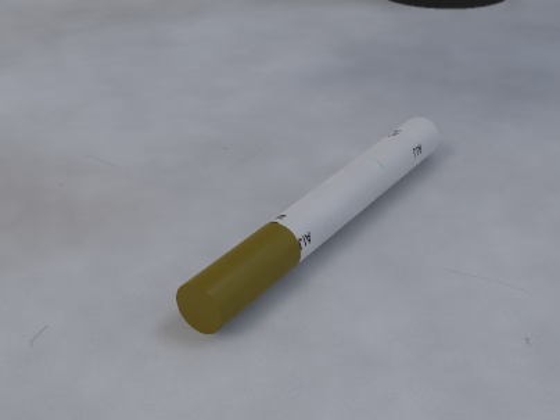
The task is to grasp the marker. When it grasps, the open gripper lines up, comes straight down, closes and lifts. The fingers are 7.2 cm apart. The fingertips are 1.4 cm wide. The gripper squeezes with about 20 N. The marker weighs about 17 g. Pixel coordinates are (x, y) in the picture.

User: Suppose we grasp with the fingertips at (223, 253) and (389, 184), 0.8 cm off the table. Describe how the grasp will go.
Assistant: A finger hits the marker on the way in.
